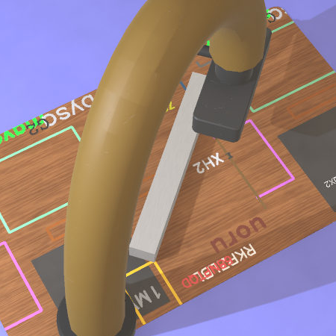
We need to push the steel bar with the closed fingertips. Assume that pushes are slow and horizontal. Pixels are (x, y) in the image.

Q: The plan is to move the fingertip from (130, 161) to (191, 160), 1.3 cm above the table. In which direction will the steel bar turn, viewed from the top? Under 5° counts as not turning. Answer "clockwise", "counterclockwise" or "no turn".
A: no turn
